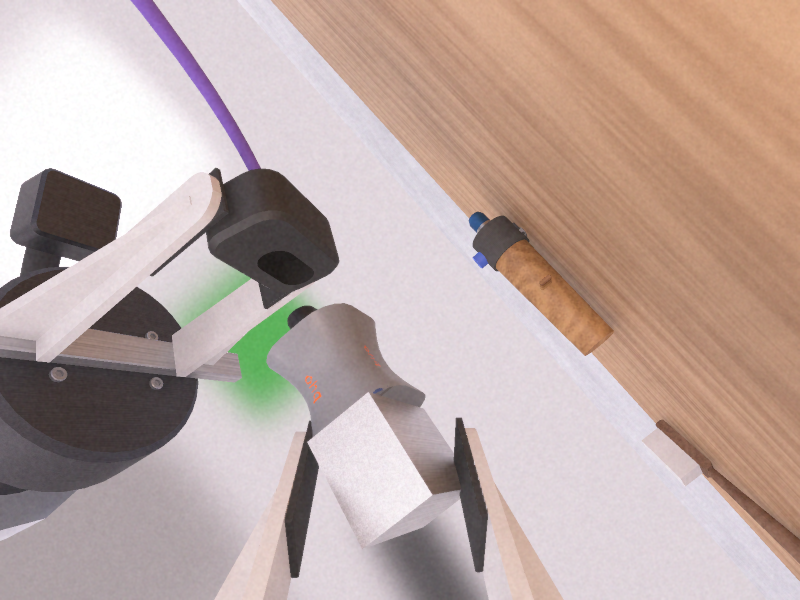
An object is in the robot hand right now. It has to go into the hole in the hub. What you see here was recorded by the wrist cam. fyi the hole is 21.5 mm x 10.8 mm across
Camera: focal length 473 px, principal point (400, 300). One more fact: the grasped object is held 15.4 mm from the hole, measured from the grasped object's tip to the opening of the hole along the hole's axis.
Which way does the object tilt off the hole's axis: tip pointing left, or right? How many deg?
15° left

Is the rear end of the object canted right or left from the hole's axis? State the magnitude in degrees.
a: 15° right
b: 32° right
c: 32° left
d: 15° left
a

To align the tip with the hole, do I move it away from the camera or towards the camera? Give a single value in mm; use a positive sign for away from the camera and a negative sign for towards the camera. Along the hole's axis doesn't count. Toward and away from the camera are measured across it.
-6

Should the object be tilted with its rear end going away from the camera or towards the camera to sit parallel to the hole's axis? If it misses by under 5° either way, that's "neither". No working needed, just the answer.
away

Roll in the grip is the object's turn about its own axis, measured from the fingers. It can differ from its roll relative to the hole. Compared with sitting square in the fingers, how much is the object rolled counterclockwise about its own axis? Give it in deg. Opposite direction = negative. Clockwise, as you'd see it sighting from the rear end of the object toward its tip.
28

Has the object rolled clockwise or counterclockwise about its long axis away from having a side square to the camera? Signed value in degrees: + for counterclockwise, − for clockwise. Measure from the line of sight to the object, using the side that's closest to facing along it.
19

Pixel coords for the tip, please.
(310, 320)

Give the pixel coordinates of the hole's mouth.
(286, 268)

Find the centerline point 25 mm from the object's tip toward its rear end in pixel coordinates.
(350, 386)

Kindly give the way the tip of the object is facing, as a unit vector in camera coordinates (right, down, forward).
[-0.53, -0.71, 0.47]

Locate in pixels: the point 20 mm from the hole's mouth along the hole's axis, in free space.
(300, 327)

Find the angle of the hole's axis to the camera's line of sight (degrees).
57

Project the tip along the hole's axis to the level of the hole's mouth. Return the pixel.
(300, 276)
